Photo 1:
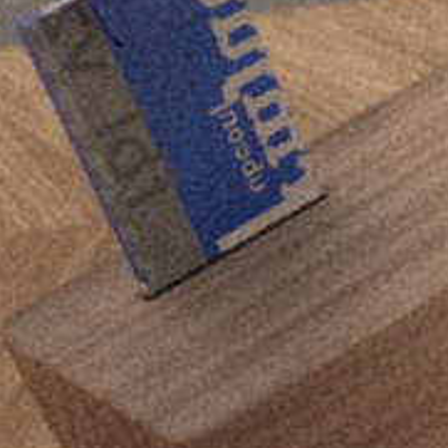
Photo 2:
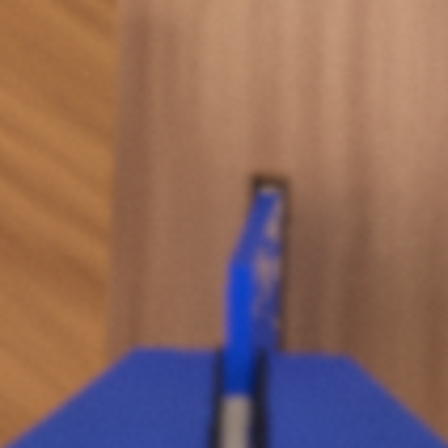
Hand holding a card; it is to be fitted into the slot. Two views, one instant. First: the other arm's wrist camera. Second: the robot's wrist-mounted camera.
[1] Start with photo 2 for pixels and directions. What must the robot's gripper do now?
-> It's lined up and straight, so push it straight in.
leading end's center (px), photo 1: [234, 242]
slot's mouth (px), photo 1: [237, 241]
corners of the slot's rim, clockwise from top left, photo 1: [139, 293], [320, 187], [333, 191], [151, 299]
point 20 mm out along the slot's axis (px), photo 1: [165, 79]
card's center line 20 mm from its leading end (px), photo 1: [162, 80]
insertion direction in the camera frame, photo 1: [0.31, 0.78, 0.55]
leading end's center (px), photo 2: [267, 304]
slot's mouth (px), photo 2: [265, 299]
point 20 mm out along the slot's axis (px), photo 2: [248, 362]
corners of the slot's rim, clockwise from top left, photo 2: [253, 177], [285, 179], [277, 422], [245, 420]
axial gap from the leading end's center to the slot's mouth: 0 mm
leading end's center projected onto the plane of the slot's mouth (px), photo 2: [267, 303]
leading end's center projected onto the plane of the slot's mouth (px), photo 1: [235, 243]
